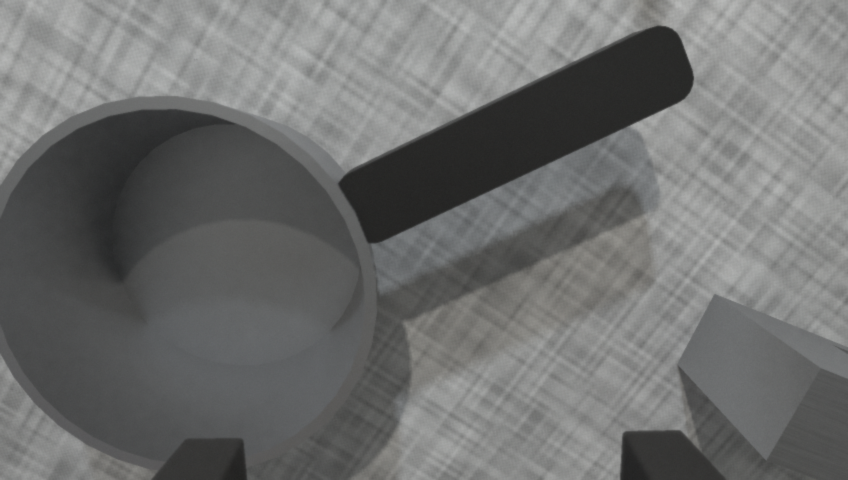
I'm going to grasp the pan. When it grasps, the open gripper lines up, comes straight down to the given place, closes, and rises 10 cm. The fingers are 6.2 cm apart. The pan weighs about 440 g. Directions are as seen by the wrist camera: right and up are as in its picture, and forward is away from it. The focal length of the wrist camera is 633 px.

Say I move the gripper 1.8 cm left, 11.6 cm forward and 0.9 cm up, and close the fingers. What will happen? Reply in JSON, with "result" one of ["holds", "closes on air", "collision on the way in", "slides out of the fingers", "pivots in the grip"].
{"result": "pivots in the grip"}
